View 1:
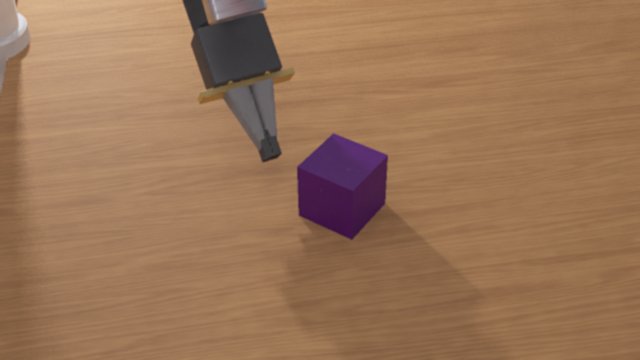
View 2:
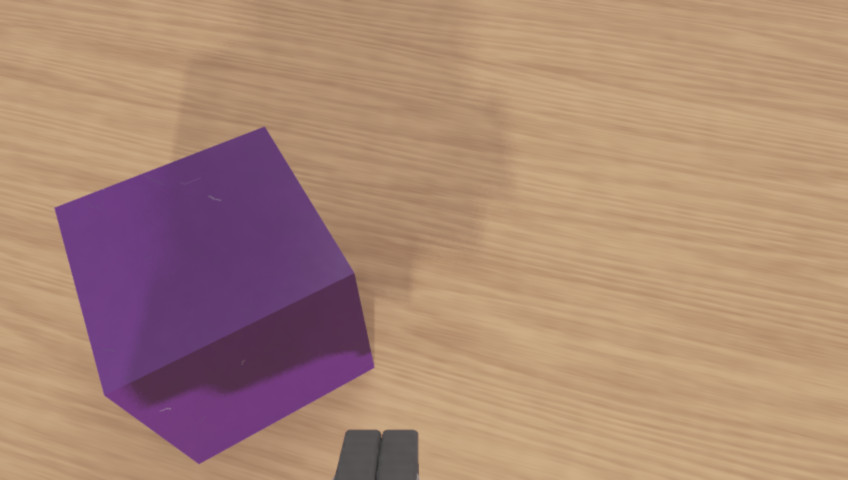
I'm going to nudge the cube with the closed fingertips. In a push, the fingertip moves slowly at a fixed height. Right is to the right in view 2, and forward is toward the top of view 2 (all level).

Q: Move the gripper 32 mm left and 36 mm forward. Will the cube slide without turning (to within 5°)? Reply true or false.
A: true
